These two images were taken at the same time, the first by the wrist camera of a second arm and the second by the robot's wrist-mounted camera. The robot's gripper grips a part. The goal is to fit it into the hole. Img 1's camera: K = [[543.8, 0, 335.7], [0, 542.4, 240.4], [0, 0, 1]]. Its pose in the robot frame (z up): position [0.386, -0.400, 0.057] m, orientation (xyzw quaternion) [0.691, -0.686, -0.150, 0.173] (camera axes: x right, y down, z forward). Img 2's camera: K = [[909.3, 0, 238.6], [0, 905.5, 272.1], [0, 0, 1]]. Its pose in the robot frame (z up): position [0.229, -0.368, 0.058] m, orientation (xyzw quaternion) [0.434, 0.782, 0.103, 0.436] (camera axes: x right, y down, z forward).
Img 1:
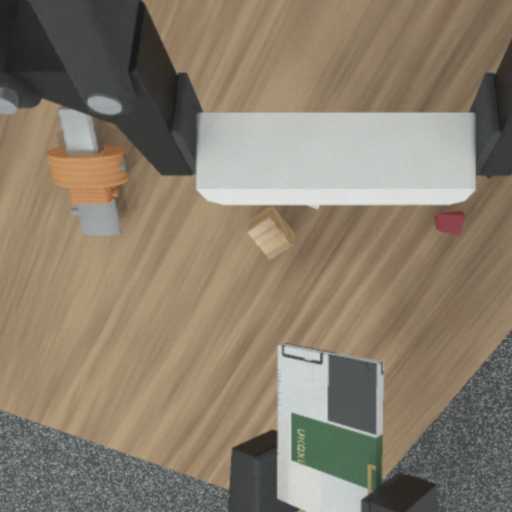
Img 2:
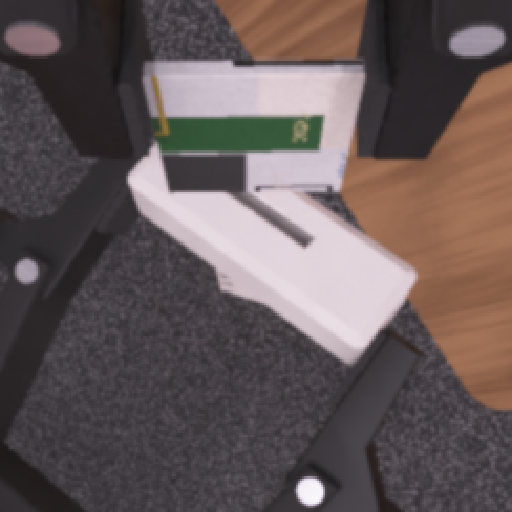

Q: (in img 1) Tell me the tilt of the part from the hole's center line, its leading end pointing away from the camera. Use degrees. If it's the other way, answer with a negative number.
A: -1
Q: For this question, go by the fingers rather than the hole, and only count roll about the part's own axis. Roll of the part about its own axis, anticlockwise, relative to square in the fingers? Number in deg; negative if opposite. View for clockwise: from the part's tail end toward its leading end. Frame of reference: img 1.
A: 1
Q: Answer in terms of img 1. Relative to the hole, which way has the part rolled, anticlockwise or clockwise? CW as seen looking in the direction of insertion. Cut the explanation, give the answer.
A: anticlockwise
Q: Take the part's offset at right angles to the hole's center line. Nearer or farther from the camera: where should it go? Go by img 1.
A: farther
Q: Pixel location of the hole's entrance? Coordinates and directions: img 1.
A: x=357, y=203
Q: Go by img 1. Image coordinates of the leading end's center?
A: x=327, y=352
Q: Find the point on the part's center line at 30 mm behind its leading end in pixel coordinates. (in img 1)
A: x=326, y=506
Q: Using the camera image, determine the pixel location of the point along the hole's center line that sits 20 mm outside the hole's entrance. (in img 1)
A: x=357, y=301
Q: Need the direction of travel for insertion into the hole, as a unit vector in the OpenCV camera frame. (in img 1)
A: [0.00, -1.00, -0.01]
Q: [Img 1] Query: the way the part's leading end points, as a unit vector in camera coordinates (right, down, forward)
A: [0.01, -1.00, -0.03]
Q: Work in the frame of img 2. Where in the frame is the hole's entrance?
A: x=253, y=202
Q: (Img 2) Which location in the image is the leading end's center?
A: x=254, y=185
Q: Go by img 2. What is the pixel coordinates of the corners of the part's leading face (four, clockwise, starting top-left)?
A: x=169, y=179, x=338, y=177, x=339, y=191, x=169, y=193
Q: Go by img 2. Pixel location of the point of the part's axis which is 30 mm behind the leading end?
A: x=253, y=77
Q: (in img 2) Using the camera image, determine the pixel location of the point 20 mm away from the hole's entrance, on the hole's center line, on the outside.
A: x=250, y=154
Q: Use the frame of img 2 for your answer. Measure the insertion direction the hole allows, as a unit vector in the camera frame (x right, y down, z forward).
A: [0.04, 0.30, 0.95]
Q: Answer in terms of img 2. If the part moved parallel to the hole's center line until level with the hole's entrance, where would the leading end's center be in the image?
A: x=257, y=250
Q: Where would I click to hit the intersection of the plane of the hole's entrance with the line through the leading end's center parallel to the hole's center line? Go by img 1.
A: x=327, y=201
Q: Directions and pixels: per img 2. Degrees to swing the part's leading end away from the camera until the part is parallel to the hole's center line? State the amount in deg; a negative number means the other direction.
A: 1
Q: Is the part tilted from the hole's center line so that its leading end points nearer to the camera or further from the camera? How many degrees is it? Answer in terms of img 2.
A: nearer, 1°
